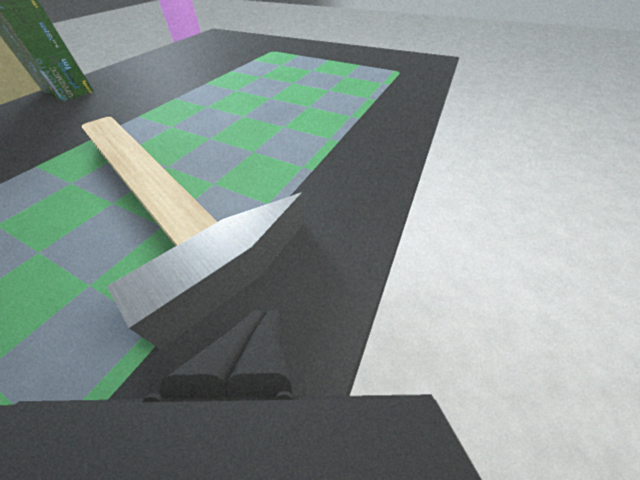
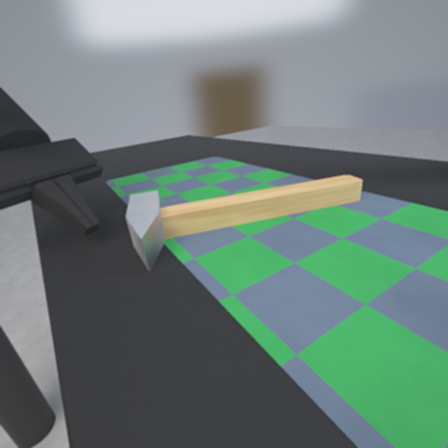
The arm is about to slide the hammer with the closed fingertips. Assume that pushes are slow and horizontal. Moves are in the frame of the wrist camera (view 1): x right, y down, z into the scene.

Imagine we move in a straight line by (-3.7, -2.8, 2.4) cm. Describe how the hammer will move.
It slides along with almost no turn.

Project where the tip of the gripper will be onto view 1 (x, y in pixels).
(212, 261)
